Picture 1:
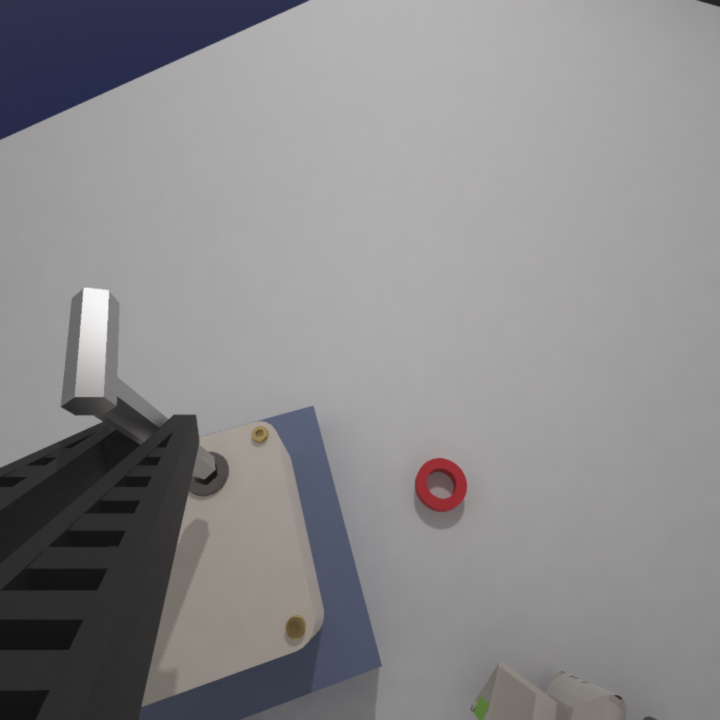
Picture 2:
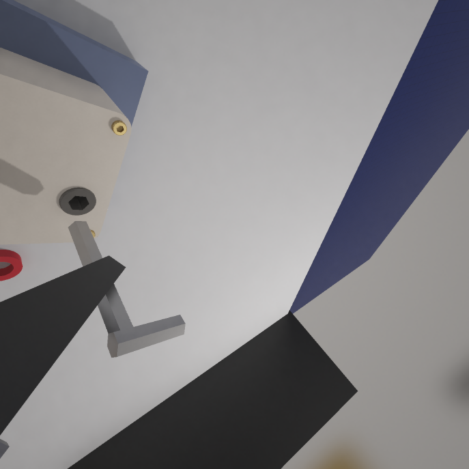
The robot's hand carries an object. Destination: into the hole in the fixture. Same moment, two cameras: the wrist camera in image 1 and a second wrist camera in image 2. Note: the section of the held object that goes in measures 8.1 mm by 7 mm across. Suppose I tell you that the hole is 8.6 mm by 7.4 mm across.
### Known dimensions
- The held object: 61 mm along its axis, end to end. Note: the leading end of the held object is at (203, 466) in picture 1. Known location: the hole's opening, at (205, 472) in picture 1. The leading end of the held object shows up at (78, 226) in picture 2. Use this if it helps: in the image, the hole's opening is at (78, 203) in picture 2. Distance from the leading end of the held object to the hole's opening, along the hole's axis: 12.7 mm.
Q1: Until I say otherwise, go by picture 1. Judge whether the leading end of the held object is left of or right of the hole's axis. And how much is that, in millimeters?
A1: right, 4.0 mm

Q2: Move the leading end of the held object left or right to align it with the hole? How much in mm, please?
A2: left, 4.0 mm

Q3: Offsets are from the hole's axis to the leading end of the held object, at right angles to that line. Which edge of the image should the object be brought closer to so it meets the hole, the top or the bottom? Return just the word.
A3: top

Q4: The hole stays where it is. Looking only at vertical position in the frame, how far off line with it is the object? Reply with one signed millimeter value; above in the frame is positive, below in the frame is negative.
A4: -1.3 mm

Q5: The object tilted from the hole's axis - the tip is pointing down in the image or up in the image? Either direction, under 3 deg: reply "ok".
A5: ok

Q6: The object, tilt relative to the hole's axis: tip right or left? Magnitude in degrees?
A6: right, 1 deg
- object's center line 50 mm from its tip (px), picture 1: (111, 401)
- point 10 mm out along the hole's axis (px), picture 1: (194, 464)
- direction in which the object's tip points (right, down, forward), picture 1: [0.01, 0.49, 0.87]
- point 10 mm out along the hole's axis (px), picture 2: (84, 216)
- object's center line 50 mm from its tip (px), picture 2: (118, 323)
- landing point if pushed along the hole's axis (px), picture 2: (71, 209)
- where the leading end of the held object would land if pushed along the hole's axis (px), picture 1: (216, 476)

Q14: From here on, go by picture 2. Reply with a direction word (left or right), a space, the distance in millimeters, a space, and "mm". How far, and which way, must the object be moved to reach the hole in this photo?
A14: right 3.6 mm
